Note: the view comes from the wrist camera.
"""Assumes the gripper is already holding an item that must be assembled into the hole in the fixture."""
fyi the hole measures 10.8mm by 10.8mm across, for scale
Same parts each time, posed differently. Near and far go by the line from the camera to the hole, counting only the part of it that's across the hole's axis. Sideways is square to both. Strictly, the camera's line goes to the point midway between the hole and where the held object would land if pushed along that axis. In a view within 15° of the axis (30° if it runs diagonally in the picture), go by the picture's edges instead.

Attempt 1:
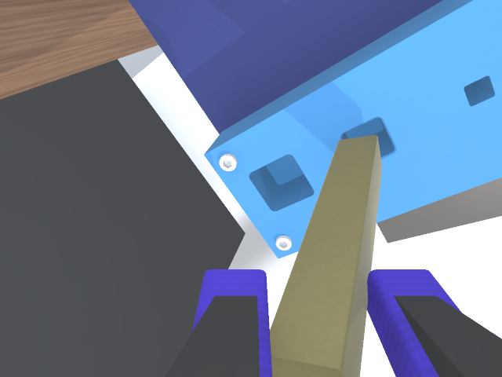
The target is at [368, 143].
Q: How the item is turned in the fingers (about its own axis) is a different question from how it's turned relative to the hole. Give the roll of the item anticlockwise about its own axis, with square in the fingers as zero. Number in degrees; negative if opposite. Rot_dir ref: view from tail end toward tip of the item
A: +19
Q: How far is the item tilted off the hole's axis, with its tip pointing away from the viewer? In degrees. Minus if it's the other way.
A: -1
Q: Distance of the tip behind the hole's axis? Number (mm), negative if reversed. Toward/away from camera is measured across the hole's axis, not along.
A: 0
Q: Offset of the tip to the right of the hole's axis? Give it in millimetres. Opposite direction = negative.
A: -3
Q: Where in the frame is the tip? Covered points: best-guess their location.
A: [360, 154]
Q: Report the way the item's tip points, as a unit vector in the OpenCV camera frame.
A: [0.36, -0.54, 0.76]

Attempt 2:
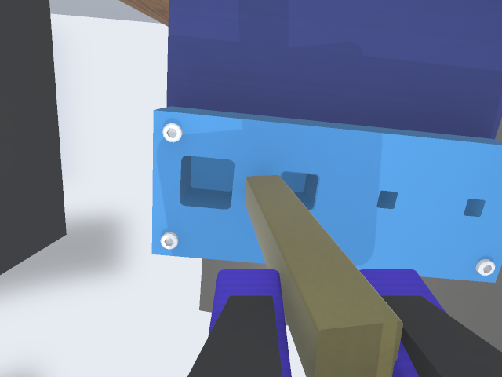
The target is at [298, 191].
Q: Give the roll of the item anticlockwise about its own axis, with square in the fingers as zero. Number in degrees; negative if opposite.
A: 0
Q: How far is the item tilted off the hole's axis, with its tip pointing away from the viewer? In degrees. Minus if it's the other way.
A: -3
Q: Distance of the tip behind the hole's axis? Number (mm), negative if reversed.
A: -4
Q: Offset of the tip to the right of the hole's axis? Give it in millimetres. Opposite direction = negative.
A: -10
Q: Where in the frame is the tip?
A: [262, 192]
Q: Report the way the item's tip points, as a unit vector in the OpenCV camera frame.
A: [-0.15, -0.30, 0.94]

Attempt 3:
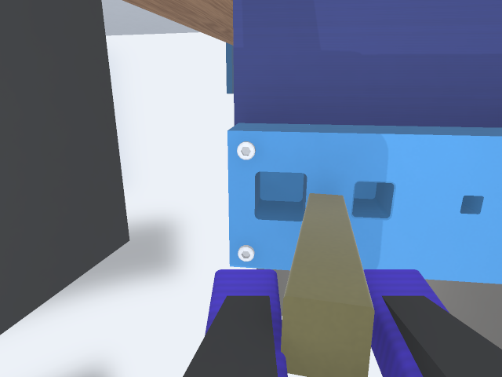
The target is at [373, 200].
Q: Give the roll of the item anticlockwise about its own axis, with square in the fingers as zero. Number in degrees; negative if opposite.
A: -2
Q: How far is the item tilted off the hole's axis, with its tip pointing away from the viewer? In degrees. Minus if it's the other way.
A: +9
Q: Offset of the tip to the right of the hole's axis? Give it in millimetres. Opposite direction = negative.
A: -13
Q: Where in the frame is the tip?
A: [325, 210]
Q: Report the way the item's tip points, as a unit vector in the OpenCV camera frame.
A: [0.22, -0.17, 0.96]

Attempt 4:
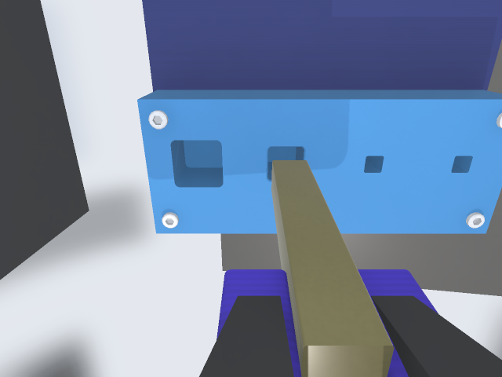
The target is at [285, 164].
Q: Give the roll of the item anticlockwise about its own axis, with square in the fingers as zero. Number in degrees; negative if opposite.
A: 0
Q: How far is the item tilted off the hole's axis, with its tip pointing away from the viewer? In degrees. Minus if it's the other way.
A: 0
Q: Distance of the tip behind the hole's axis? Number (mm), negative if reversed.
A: 0
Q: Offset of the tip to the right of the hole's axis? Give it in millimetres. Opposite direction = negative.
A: 0
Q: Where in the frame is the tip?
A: [288, 176]
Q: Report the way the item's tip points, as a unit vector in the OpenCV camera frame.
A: [0.00, -0.41, 0.91]

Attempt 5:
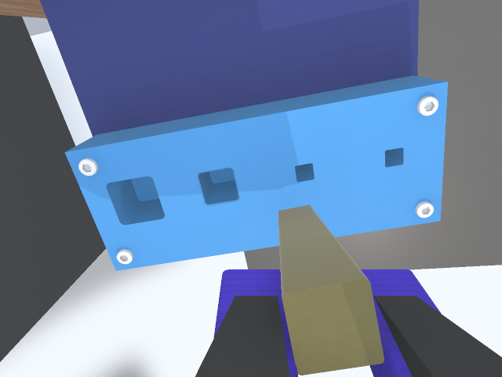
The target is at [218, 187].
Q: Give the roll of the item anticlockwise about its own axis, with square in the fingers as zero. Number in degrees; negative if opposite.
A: +12
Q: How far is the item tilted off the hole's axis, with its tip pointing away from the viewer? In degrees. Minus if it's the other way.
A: +19
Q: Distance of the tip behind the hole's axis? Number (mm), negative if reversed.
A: +7
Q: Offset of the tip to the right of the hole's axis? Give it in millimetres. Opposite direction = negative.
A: +23
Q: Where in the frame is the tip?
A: [296, 223]
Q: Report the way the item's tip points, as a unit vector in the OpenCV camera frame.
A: [0.07, -0.08, 0.99]
